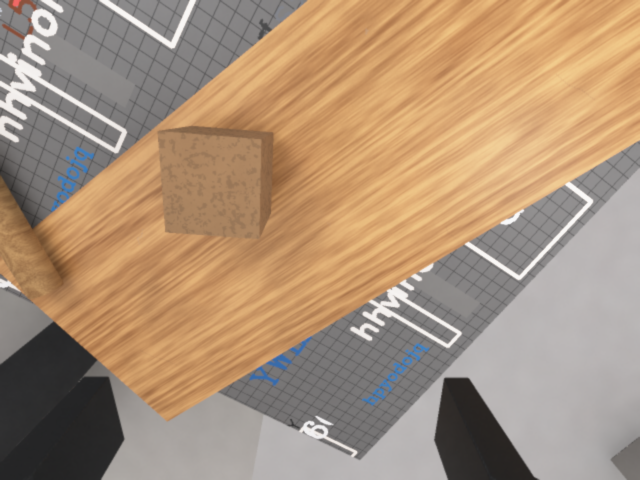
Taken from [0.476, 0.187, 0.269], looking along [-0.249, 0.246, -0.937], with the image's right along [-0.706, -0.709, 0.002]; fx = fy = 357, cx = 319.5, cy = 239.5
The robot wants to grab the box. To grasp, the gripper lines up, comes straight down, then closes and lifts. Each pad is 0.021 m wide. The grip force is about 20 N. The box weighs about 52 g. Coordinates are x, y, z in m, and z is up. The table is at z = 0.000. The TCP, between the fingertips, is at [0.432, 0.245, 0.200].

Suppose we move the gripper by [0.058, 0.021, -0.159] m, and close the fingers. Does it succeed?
Yes
